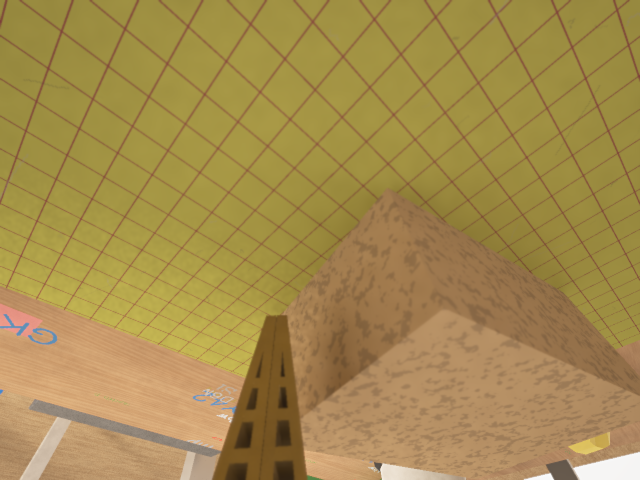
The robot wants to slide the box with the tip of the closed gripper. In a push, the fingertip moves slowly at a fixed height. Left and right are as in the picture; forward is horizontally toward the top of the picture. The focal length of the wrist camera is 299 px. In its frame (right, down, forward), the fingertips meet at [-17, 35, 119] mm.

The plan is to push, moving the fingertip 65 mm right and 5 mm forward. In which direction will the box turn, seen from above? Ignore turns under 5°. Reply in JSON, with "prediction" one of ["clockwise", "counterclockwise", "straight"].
{"prediction": "clockwise"}
